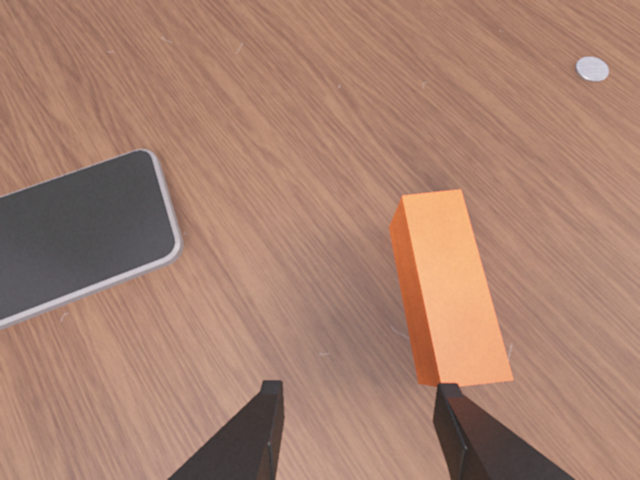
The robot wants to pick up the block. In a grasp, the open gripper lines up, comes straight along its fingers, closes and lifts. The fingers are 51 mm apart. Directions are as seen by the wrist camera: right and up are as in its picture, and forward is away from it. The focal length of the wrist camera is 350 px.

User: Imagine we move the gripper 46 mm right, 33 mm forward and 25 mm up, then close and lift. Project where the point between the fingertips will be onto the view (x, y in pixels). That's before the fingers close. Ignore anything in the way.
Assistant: [456, 307]

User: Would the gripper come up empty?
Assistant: No.

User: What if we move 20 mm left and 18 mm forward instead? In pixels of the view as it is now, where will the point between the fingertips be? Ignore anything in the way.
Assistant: [302, 379]

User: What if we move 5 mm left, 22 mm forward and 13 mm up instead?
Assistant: [339, 344]
